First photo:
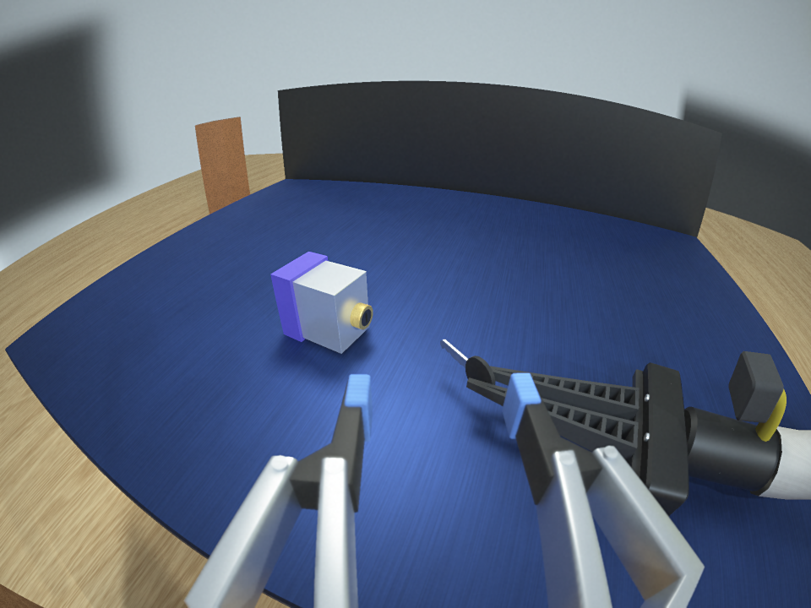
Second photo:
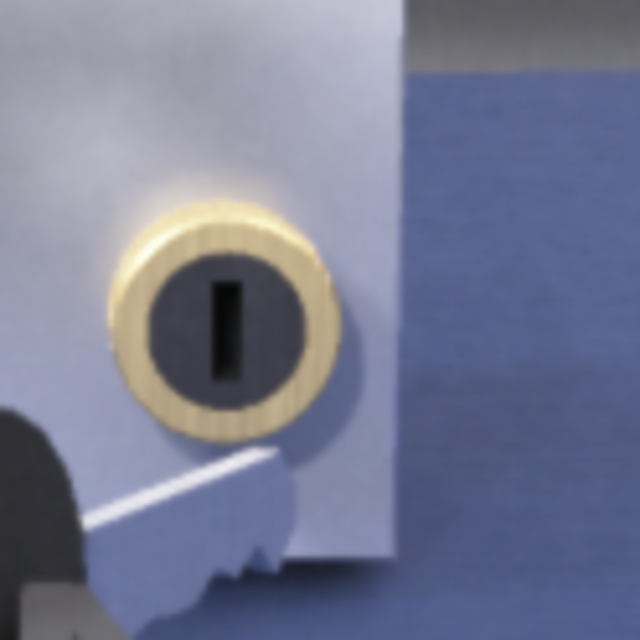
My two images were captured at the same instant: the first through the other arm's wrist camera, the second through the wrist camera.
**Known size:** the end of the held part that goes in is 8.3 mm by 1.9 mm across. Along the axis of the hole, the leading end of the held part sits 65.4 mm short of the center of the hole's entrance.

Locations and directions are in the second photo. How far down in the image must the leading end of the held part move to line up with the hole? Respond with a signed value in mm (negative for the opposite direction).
0.8
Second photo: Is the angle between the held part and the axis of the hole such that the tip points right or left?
right
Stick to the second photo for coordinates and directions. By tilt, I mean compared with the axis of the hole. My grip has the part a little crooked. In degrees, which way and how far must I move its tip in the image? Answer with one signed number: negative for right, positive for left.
30°
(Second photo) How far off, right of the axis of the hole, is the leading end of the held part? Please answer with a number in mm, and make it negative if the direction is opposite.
-0.4
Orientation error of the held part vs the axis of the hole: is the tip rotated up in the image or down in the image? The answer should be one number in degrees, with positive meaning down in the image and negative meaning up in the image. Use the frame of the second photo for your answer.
1
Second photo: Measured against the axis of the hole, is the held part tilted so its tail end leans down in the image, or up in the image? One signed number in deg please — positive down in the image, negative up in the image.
-1
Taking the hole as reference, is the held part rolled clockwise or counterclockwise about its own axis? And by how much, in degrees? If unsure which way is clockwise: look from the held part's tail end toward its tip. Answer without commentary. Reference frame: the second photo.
0 degrees
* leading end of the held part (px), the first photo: (441, 341)
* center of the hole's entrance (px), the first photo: (366, 317)
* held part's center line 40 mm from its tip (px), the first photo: (476, 372)
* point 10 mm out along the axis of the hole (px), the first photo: (376, 321)
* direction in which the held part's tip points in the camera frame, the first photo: [-0.52, -0.45, 0.73]
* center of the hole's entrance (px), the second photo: (226, 331)
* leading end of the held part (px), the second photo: (284, 503)
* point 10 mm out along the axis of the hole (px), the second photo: (234, 353)
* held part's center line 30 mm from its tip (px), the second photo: (66, 599)
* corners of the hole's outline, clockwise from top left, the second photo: (212, 280), (242, 280), (241, 382), (211, 382)
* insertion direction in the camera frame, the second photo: [0.00, -0.18, 0.98]
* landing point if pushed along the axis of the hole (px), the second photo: (222, 321)
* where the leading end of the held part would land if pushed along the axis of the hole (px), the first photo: (366, 317)
